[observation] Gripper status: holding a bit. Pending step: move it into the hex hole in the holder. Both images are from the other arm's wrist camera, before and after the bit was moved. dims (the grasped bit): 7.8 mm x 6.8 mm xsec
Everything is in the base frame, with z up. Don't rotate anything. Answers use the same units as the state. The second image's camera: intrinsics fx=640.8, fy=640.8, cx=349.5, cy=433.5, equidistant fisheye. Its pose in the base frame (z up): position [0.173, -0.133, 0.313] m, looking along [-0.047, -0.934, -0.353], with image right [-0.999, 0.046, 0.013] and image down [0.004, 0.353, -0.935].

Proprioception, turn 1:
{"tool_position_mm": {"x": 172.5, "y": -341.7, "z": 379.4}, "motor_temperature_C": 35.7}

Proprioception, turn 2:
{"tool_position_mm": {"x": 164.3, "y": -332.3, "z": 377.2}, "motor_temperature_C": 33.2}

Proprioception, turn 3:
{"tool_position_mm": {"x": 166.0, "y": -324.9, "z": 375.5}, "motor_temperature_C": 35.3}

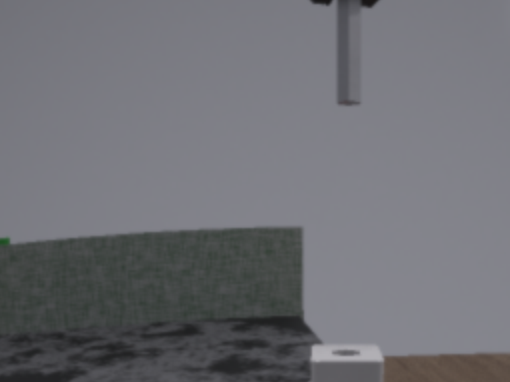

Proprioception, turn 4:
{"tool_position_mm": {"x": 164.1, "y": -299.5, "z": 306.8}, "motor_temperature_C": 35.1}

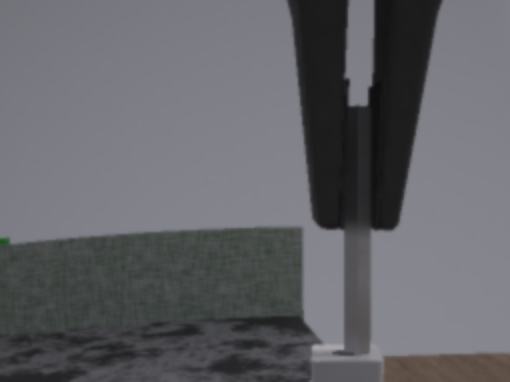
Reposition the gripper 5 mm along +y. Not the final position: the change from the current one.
{"x": 0.0, "y": 5.0, "z": 0.0}
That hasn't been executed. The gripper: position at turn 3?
{"x": 166.0, "y": -324.9, "z": 375.5}
